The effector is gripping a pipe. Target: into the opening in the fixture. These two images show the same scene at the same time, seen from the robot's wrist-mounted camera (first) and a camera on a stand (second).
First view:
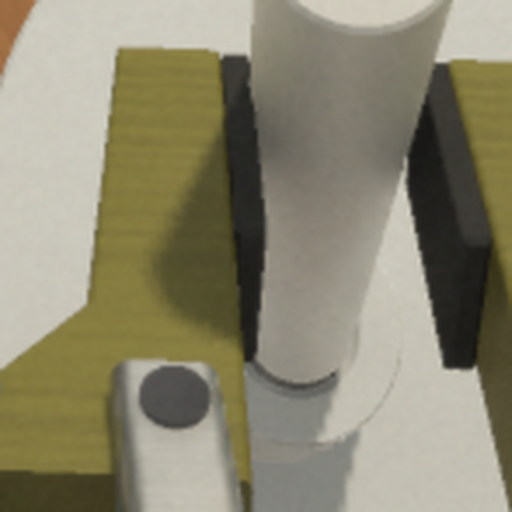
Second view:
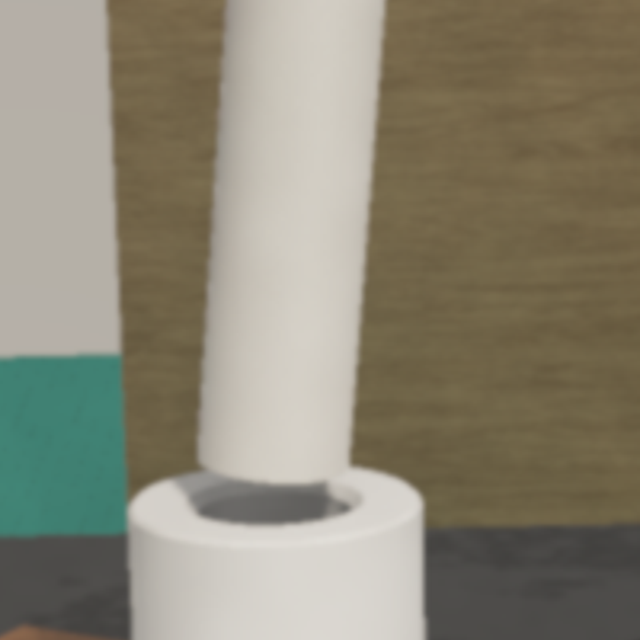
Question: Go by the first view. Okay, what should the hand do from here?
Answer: Swing the pipe's tail end 4.4° right and 3.2° down in the image, pivoting on its tip. Then slide it straight in.
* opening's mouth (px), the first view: [295, 325]
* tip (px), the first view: [298, 321]
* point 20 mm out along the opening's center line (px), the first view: [314, 300]
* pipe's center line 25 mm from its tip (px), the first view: [305, 276]
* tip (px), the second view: [272, 463]
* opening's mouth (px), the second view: [273, 501]
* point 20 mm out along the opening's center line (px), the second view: [267, 289]
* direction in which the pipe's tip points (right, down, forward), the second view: [-0.04, 0.95, 0.30]
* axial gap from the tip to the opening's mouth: 3.6 mm
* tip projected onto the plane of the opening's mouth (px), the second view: [273, 501]
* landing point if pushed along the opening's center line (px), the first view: [295, 325]
